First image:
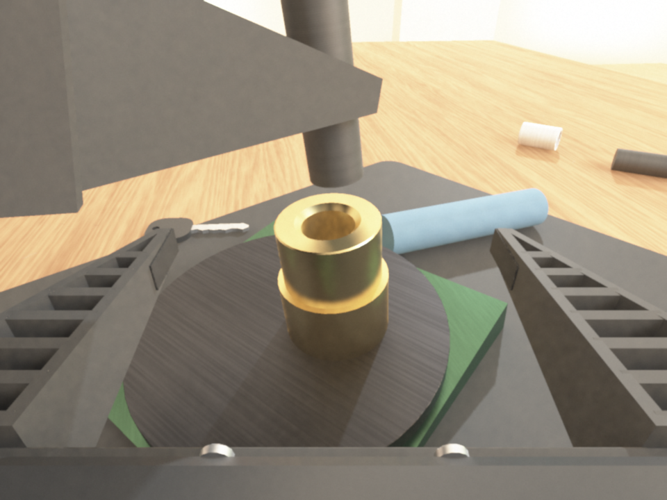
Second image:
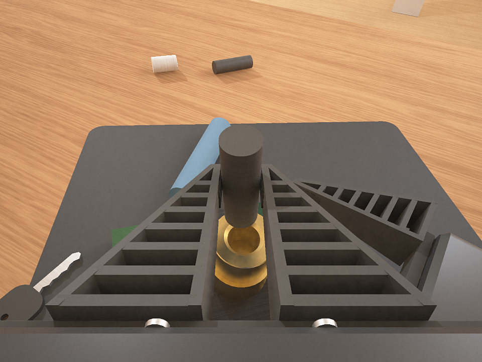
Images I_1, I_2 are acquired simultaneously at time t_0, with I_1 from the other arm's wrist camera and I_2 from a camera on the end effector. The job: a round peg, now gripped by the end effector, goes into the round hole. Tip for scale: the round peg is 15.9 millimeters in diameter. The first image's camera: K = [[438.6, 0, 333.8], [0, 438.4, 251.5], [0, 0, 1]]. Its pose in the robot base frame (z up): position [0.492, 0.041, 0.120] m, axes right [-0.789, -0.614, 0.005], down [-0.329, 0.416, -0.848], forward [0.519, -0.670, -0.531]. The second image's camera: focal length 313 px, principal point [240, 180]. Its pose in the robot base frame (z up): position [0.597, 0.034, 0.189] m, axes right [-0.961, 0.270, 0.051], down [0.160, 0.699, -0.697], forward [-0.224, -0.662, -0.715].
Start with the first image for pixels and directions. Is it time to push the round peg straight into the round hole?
Not yet. Tilt the round peg's rear end 2 degrees right and 4 degrees to the near side, pivoting on its tip. Shift the round peg 3.9 mm left and 5.8 mm to the near side. Then slide it straight in.
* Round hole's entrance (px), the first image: [327, 220]
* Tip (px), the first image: [336, 175]
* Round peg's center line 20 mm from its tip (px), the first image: [327, 107]
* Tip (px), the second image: [240, 213]
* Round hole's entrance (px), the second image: [244, 237]
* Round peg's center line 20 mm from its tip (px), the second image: [240, 189]
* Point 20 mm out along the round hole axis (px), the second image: [248, 216]
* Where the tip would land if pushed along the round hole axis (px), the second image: [239, 225]
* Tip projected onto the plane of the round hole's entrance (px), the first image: [339, 208]
